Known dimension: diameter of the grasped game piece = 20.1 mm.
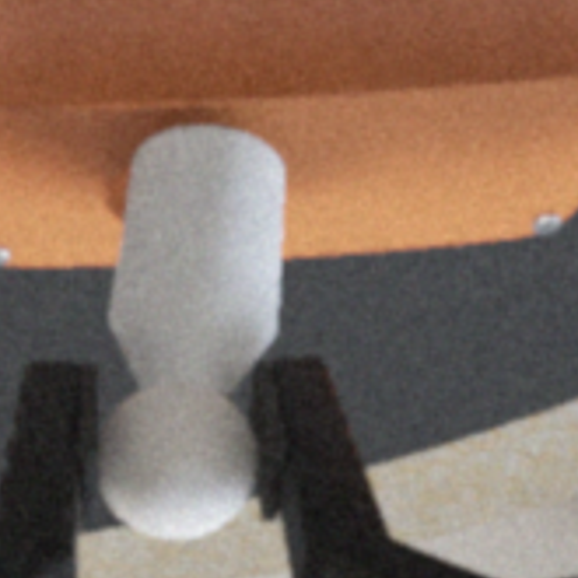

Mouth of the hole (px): [175, 196]
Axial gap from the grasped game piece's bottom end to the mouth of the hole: 2 mm
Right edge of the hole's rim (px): [247, 191]

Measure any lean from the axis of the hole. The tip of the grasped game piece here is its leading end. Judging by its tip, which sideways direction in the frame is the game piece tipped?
Right

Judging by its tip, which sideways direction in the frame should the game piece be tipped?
Left
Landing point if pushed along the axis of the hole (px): [207, 154]
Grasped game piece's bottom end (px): [208, 169]

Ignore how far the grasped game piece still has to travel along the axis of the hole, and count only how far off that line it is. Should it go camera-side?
No.

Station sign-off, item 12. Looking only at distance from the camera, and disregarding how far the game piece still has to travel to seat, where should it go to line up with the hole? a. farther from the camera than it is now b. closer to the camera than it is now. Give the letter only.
a
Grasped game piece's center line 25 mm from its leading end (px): [190, 336]
